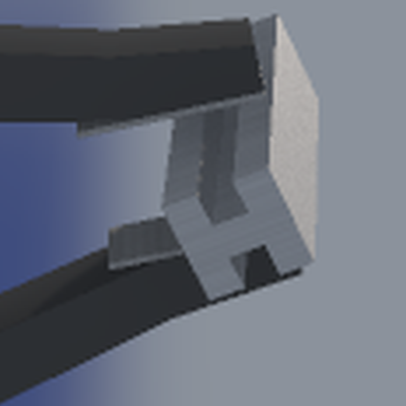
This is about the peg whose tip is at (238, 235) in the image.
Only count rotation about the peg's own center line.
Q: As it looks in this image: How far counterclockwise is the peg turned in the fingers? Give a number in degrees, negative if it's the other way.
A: 12
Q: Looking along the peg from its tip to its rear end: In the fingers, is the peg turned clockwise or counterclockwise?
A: Counterclockwise
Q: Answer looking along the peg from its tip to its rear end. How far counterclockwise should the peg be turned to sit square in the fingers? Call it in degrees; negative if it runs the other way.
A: -12
